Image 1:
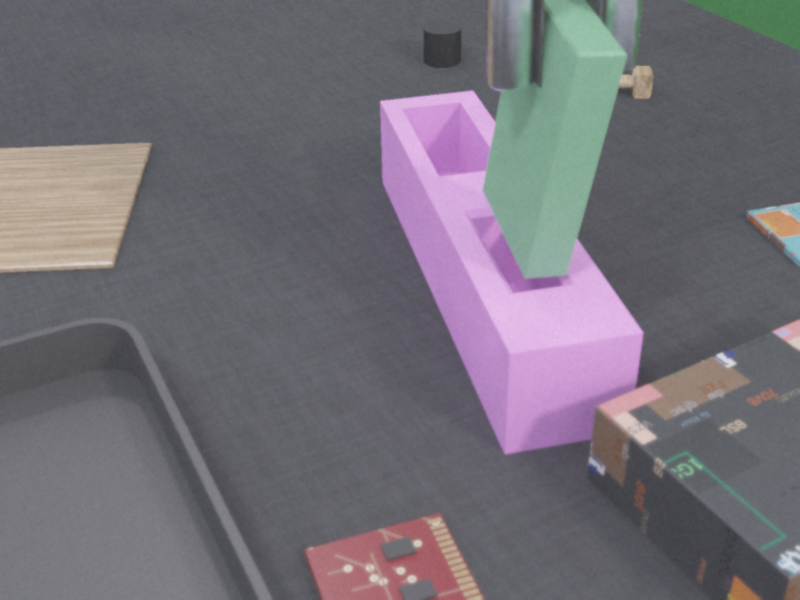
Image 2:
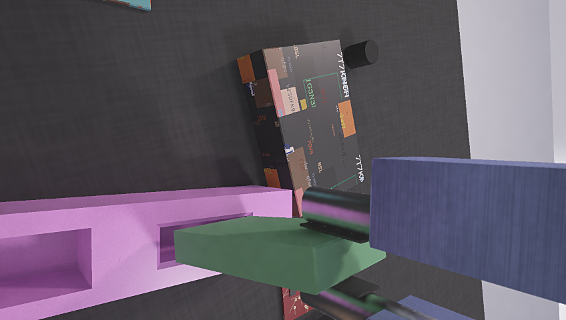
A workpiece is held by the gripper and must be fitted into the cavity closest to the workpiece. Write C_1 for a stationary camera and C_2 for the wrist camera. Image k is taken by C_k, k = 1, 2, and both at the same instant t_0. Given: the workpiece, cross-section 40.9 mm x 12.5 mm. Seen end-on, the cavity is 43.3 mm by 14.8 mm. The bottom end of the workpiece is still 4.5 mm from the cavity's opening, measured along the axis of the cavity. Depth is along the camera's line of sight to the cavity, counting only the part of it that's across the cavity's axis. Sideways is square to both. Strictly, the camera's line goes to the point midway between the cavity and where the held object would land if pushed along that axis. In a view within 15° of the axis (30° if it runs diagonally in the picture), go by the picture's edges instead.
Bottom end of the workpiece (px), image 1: (522, 232)
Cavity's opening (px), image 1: (515, 245)
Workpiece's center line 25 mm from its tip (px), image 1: (538, 161)
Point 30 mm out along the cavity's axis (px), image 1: (520, 153)
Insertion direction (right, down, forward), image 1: [0.02, 0.82, 0.57]
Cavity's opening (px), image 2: (209, 238)
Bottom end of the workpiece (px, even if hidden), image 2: (215, 236)
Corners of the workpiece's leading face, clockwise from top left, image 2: (174, 231), (248, 217), (249, 240), (176, 259)
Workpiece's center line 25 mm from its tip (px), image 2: (254, 241)
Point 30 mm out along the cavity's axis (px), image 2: (246, 253)
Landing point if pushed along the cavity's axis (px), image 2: (210, 234)
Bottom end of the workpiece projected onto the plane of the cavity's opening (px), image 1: (521, 245)

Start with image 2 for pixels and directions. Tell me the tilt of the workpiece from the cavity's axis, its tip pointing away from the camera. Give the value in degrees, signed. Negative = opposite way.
-4.9

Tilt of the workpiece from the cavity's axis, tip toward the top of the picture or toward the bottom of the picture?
Down

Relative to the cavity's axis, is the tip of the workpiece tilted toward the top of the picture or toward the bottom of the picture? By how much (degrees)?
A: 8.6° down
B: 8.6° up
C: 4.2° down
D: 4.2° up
A

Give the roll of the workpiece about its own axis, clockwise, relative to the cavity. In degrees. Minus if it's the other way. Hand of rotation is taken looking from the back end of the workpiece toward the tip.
-1.1

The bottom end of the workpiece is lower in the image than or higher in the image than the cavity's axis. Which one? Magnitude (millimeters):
2 mm higher

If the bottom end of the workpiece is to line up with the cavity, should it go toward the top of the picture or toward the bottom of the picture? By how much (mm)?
2 mm down
